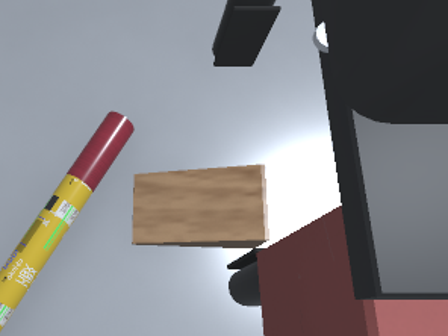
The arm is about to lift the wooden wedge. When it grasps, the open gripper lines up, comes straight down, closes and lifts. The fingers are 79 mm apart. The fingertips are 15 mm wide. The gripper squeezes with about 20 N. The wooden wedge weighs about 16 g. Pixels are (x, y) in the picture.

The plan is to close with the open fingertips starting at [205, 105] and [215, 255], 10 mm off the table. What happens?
It's held firmly, and lifts cleanly.
